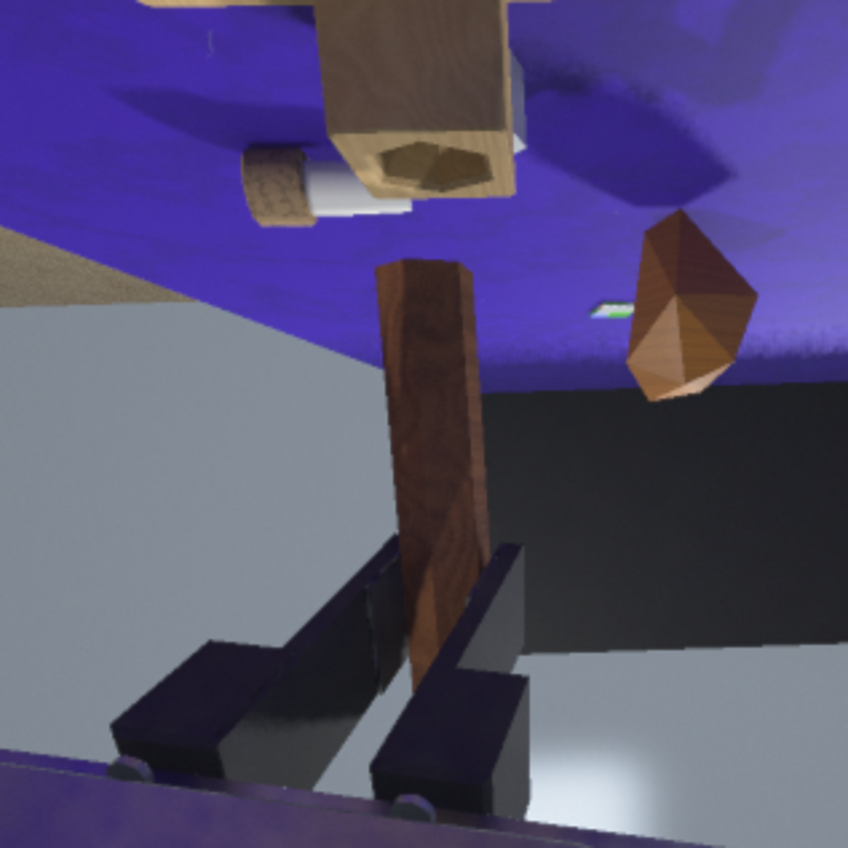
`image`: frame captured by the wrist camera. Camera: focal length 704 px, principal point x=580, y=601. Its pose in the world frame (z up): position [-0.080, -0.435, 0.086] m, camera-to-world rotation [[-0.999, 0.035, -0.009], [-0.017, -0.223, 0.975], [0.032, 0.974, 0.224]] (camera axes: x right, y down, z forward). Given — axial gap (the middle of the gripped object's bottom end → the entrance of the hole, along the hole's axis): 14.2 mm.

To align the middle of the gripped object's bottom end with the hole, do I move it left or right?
right
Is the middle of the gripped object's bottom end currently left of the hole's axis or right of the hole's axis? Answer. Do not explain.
left
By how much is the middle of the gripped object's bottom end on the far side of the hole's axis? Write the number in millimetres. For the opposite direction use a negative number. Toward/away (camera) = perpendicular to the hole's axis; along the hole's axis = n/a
6.5
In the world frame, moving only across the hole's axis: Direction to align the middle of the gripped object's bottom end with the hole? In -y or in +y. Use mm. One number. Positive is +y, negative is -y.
-6.0
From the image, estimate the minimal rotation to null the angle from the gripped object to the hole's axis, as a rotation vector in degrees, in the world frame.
[0, 0, 0]
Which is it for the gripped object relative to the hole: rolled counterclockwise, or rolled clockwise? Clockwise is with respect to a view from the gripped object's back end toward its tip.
counterclockwise
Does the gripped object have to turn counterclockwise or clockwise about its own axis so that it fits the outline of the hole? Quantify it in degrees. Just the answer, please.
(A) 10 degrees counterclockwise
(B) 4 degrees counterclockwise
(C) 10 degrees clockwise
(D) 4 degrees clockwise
C
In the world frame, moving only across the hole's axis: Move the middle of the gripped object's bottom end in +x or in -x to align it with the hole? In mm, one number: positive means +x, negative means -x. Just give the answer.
-3.5
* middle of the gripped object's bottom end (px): x=424, y=269
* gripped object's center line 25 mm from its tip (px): x=435, y=413
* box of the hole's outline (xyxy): [372, 145, 487, 189]
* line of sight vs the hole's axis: 71 degrees
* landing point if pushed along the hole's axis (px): x=418, y=182
